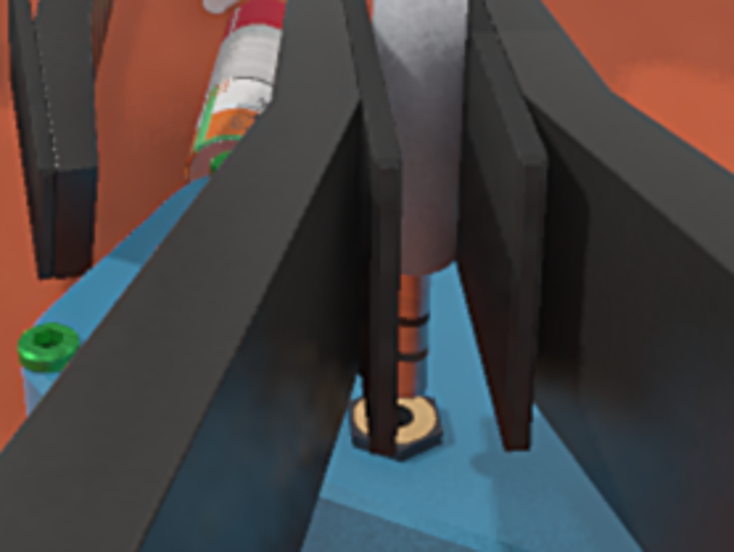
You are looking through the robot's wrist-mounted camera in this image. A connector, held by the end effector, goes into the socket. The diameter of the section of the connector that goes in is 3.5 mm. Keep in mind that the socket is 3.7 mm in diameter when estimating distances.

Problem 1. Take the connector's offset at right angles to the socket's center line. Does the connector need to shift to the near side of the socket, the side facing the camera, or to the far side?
far
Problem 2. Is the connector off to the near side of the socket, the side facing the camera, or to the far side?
near
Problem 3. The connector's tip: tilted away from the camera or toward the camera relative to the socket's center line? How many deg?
Toward, 3 degrees
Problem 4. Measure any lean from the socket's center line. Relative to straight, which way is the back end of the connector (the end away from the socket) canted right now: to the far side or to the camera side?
Far side
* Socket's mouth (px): (394, 416)
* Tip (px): (407, 392)
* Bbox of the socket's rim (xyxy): [374, 403, 414, 429]
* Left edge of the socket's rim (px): (374, 415)
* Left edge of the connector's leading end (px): (393, 391)
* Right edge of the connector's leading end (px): (420, 392)
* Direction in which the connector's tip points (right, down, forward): [0.01, 0.94, 0.35]
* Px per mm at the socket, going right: 10.8
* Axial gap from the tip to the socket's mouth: 7 mm
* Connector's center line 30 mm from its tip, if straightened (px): (415, 90)
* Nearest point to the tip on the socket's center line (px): (396, 357)
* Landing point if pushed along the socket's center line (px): (405, 451)
